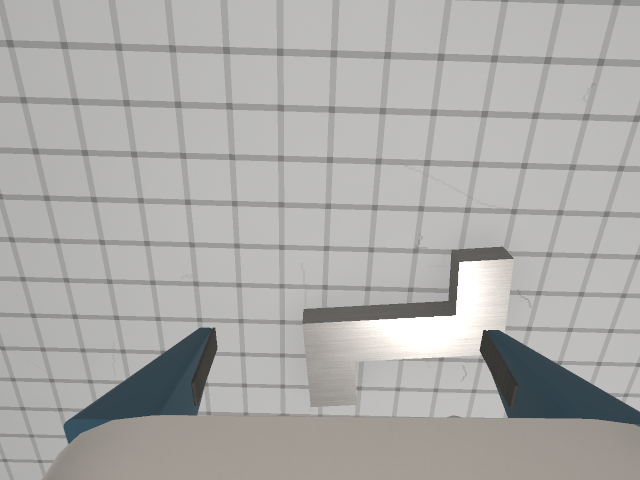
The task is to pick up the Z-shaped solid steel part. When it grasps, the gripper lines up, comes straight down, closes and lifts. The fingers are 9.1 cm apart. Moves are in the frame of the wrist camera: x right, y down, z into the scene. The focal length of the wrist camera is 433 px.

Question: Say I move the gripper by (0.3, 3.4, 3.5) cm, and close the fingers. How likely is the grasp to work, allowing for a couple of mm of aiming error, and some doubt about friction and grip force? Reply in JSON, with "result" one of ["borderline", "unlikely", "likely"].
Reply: {"result": "borderline"}

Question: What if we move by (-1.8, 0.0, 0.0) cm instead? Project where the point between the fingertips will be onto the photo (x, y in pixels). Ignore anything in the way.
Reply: (297, 338)

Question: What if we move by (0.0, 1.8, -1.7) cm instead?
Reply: (352, 409)

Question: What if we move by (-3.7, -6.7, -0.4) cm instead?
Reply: (240, 141)

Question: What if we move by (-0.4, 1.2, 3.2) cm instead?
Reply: (333, 350)
